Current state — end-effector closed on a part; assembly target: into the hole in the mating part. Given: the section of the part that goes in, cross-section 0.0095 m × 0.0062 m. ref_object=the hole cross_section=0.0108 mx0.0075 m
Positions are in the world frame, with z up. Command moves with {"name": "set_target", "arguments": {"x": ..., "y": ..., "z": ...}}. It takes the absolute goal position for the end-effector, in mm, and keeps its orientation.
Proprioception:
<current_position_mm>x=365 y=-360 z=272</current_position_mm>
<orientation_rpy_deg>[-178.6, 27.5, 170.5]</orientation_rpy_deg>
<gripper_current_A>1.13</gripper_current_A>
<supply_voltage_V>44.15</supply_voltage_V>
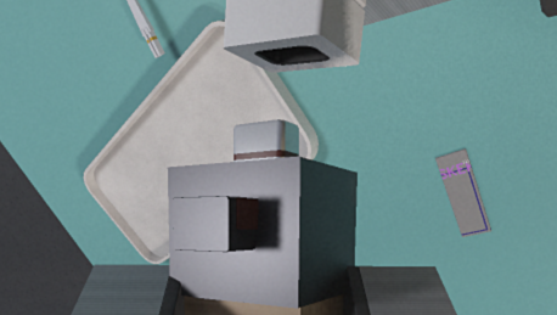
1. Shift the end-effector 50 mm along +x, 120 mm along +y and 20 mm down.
{"name": "set_target", "arguments": {"x": 415, "y": -240, "z": 252}}
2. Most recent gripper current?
1.13 A
